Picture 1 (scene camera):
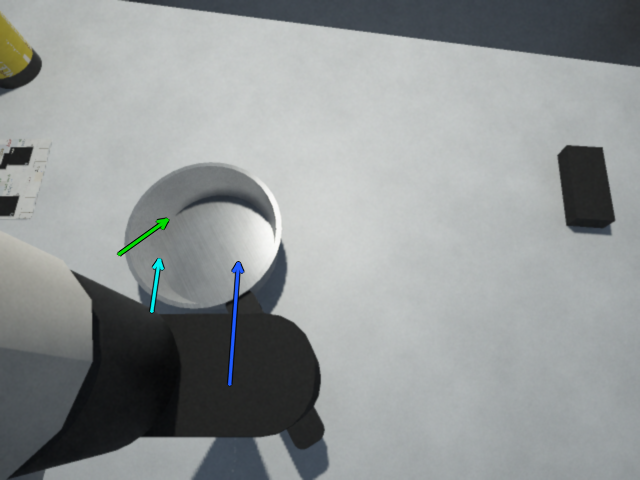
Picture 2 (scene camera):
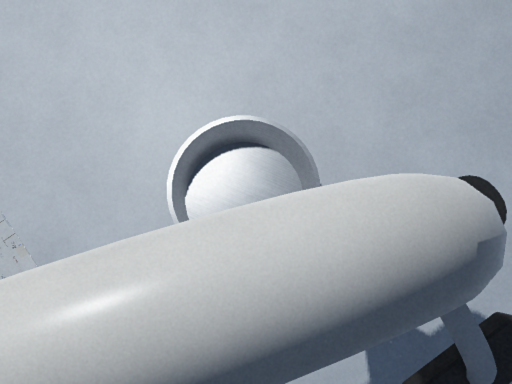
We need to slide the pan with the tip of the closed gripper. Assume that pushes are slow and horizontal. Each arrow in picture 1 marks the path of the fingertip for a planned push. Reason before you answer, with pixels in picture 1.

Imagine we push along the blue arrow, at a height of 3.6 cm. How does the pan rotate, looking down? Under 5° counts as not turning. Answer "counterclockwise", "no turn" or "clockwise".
Center of mass: [217, 251]
Path: [229, 384] to [238, 263]
Looking along the push, its line passes 2.3 cm right of the center of mass.
Pushing on the right turns it counterclockwise.
Answer: counterclockwise
